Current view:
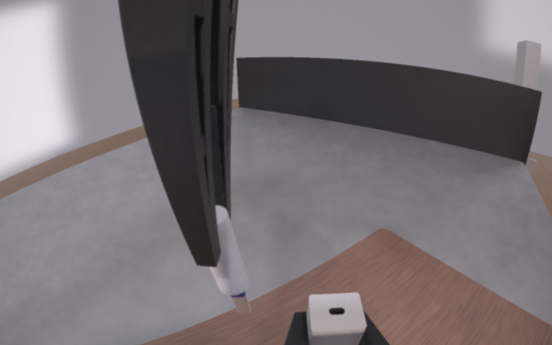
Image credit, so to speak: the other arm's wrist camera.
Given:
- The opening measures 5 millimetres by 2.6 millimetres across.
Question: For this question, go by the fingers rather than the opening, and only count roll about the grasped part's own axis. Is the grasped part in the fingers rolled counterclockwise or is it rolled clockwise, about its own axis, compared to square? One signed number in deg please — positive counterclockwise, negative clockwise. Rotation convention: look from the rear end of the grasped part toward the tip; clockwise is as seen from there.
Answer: 1
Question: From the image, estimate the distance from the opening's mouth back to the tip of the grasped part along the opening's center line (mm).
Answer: 0.4 mm
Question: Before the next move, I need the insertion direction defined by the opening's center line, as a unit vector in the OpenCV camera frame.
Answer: [-0.01, 0.92, 0.40]
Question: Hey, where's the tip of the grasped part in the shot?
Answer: [245, 311]
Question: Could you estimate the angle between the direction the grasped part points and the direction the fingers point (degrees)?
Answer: 7°
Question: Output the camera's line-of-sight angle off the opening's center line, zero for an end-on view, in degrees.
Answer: 35°
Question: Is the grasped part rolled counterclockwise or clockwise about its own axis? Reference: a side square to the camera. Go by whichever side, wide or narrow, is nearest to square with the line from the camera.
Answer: Clockwise
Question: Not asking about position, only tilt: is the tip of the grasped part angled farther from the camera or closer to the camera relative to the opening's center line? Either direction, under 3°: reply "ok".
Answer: Farther
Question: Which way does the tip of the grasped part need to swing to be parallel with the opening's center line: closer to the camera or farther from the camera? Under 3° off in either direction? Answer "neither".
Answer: Closer
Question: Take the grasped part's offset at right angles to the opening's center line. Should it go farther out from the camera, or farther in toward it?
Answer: Farther out from the camera, 1.4 mm.
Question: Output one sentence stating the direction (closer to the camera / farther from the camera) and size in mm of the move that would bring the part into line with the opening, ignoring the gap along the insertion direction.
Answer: Move it 1.4 mm farther from the camera.
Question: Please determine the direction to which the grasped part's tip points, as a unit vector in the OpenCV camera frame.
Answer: [0.09, 0.88, 0.47]
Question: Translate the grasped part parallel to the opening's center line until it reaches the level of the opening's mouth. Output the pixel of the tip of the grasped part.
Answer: [245, 311]
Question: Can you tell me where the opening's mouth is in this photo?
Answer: [336, 311]
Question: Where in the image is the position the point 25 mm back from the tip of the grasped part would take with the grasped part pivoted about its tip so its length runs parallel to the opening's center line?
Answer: [236, 256]
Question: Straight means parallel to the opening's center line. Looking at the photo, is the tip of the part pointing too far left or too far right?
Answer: It's pointing too far right.
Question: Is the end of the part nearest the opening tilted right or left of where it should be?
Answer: right
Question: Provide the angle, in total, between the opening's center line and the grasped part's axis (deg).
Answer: 7°
